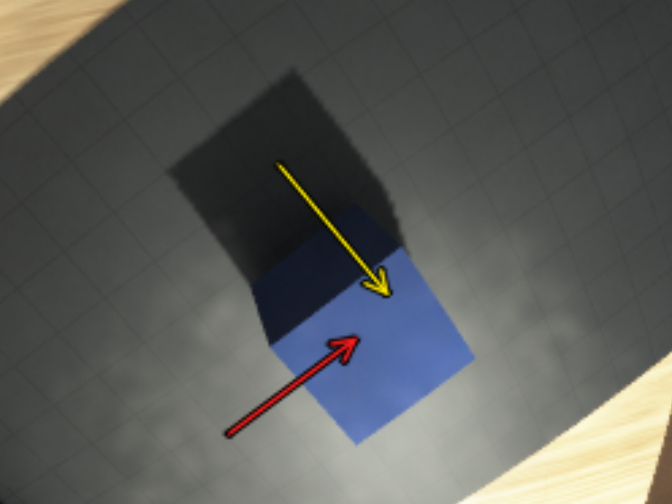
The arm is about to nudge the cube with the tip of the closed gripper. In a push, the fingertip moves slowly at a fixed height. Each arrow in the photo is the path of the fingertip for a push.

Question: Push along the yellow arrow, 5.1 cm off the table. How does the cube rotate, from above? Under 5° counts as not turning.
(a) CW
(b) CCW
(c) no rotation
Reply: a
